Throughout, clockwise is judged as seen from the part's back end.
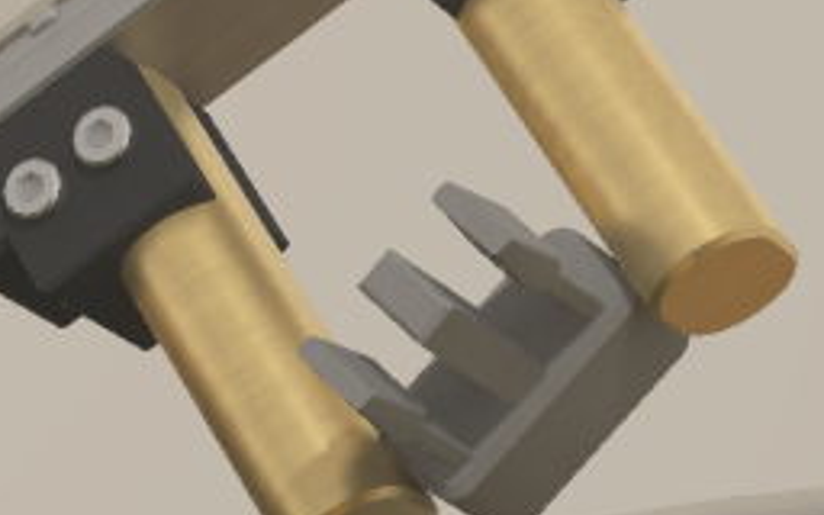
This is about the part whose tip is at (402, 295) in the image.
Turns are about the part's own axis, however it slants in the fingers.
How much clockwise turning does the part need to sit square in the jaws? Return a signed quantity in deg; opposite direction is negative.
-14
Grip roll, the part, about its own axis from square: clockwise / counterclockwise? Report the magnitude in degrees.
14° clockwise
